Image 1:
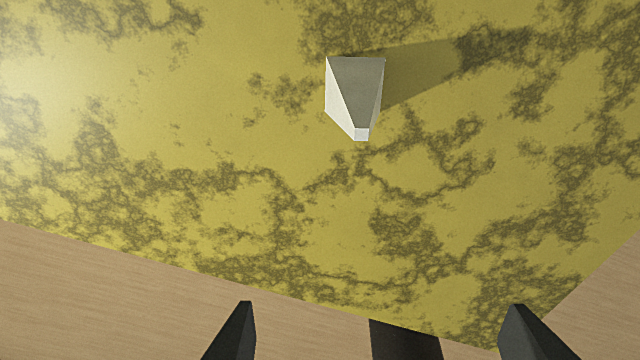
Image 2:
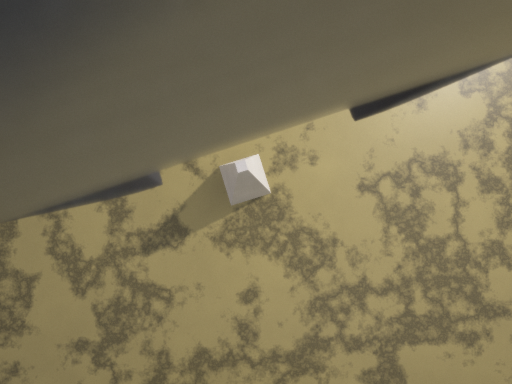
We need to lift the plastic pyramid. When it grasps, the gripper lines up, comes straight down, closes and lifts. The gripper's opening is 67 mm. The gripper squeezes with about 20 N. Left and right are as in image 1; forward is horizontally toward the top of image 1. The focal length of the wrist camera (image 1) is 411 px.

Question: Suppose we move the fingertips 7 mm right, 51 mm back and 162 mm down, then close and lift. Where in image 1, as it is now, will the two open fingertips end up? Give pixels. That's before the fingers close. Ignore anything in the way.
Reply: (306, 165) and (407, 166)

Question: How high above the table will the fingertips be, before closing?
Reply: 46 mm

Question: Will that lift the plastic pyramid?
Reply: No

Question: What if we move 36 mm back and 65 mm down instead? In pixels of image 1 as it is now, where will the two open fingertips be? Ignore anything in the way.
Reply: (282, 249) and (431, 250)

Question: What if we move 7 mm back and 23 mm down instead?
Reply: (266, 274) and (472, 276)

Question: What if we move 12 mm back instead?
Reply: (257, 345) and (493, 347)

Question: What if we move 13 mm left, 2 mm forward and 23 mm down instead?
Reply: (222, 253) and (435, 255)

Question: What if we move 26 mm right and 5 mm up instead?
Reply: (349, 336) and (610, 339)

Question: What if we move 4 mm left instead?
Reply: (239, 318) and (488, 321)

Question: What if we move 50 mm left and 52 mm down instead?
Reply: (140, 202) and (318, 203)
